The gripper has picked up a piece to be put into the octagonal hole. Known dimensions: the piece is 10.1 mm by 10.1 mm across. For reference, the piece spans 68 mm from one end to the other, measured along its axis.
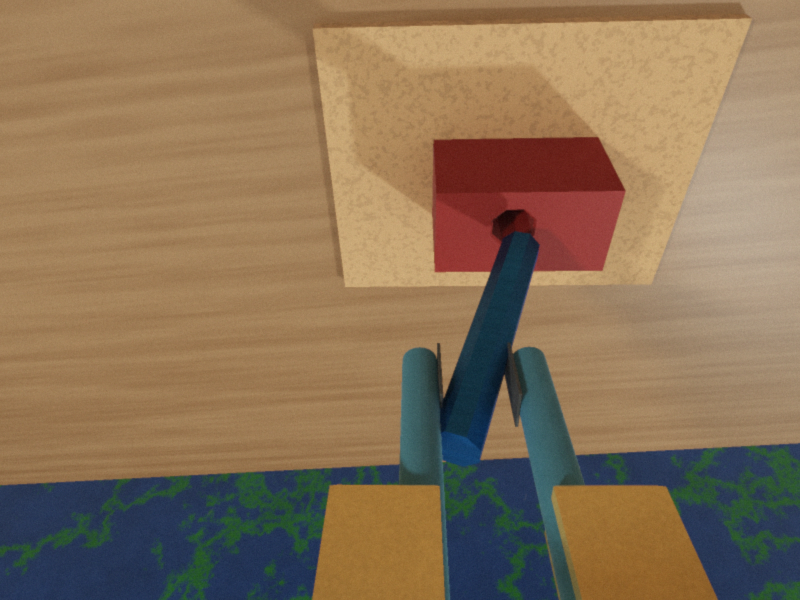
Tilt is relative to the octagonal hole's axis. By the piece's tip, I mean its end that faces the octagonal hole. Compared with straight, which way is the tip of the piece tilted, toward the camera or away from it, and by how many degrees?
Away from the camera, 6°

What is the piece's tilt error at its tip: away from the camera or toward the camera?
The tip is off by 6° away from the camera.

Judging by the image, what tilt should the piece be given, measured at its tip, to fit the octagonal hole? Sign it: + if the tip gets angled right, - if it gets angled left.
-18°

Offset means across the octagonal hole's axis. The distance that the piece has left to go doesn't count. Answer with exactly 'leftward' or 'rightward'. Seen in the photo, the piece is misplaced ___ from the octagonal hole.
rightward
